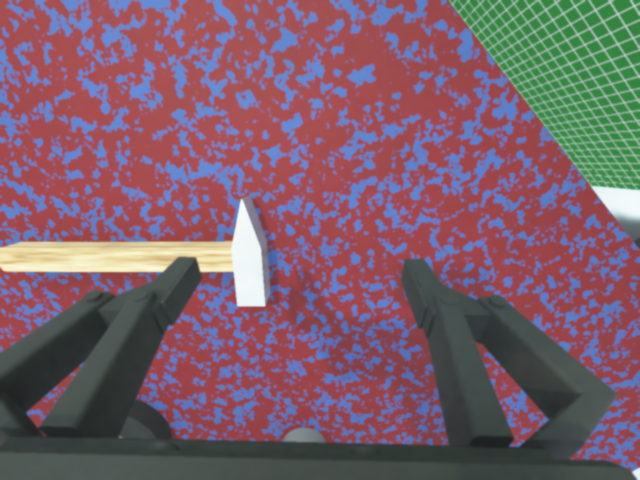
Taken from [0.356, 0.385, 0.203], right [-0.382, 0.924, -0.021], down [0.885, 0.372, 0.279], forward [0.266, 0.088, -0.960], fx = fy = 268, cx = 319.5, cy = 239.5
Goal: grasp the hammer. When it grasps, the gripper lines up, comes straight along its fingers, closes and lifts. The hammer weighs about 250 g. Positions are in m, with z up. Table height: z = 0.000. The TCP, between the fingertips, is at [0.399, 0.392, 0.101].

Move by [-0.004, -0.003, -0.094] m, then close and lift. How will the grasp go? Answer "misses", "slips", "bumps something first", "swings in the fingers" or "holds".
bumps something first

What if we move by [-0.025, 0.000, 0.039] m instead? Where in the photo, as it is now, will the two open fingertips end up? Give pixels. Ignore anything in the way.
[156, 239] and [495, 241]

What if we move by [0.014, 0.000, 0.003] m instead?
[188, 297] and [388, 300]
